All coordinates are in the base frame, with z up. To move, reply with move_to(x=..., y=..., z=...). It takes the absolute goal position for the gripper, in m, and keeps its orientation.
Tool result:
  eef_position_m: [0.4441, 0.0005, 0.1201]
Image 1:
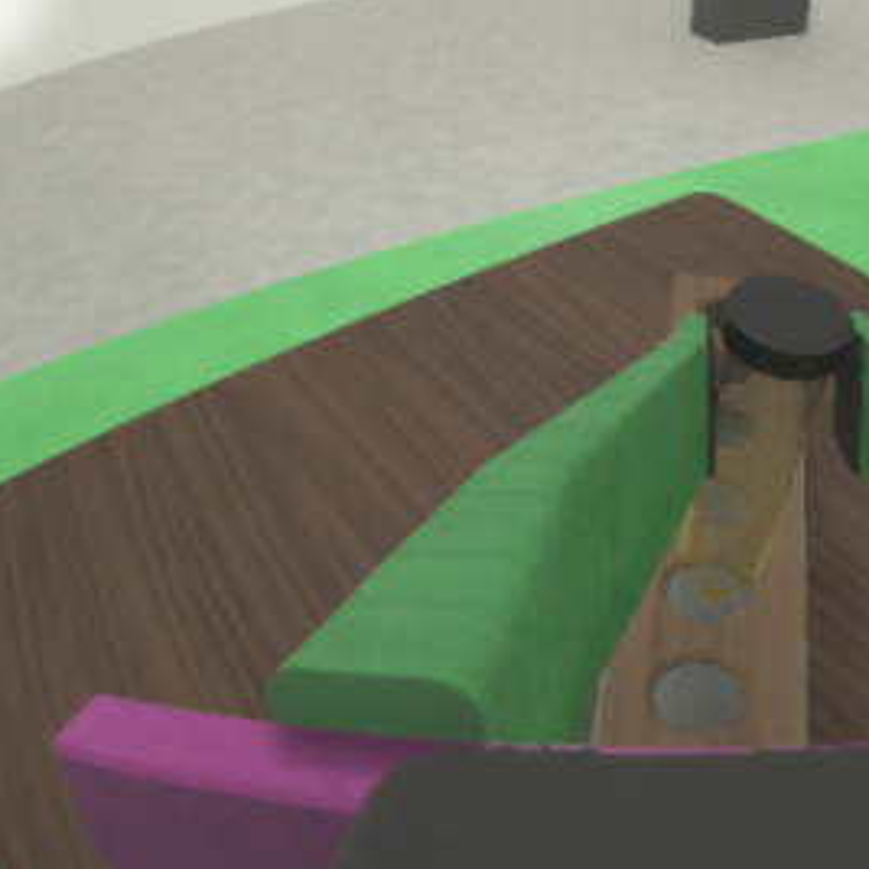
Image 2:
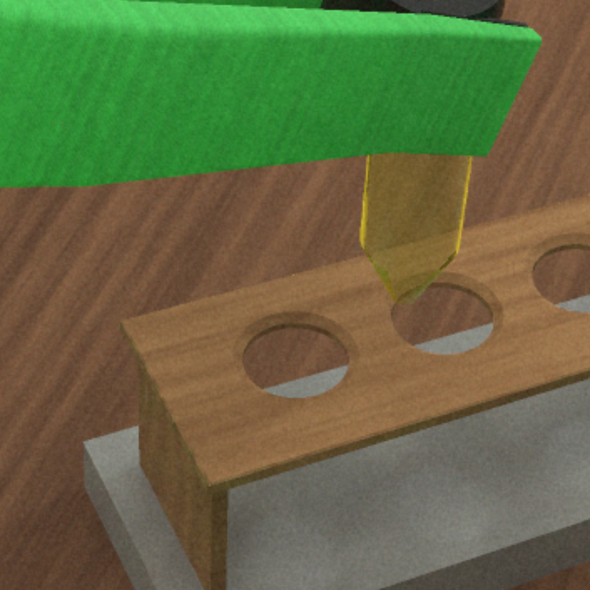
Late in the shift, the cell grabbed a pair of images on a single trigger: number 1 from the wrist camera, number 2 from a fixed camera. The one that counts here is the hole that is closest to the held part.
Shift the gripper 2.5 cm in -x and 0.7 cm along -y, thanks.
move_to(x=0.4191, y=-0.0065, z=0.1201)

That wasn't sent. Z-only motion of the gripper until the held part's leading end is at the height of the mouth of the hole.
move_to(x=0.4441, y=0.0005, z=0.1119)
